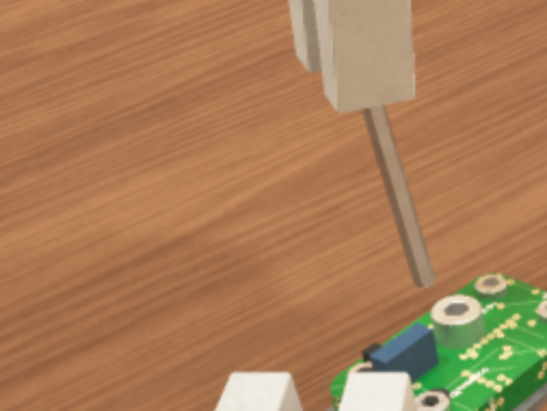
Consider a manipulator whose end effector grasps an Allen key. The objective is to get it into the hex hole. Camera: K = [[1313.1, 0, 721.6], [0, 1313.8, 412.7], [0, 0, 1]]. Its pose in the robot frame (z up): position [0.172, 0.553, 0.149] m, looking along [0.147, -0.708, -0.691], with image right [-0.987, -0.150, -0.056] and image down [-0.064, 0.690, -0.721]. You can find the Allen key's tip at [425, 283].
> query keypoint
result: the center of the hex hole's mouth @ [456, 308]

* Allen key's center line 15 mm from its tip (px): [400, 198]
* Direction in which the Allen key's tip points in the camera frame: [0.13, 0.82, 0.56]
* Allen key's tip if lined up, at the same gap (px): [449, 268]
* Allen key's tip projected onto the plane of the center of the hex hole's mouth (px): [432, 324]
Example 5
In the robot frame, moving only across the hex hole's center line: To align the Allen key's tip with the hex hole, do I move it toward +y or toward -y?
-y
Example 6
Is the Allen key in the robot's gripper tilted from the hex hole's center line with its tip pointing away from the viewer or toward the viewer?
Toward
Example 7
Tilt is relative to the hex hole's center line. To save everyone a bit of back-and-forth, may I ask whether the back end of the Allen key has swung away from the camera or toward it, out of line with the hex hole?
Away
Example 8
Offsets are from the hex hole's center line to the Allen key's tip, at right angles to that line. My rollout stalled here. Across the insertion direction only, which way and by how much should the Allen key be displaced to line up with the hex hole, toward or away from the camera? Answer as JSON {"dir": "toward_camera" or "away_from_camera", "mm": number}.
{"dir": "away_from_camera", "mm": 3.5}
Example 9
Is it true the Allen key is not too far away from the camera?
Yes
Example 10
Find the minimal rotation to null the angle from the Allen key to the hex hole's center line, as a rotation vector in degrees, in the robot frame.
[-3, -8, -1]
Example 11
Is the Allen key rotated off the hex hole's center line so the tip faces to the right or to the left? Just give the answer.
Right
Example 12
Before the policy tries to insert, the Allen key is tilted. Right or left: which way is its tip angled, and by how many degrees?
Right, 6 degrees
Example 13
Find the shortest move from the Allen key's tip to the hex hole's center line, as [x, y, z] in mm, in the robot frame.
[-2.4, -4.9, -0.5]
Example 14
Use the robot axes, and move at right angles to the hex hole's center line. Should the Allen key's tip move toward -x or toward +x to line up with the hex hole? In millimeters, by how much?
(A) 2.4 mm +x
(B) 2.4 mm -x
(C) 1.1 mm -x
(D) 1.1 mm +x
B
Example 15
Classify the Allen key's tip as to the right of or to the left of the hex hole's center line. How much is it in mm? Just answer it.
4.2 mm left
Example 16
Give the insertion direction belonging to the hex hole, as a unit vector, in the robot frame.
[0.04, 0.09, -1.00]
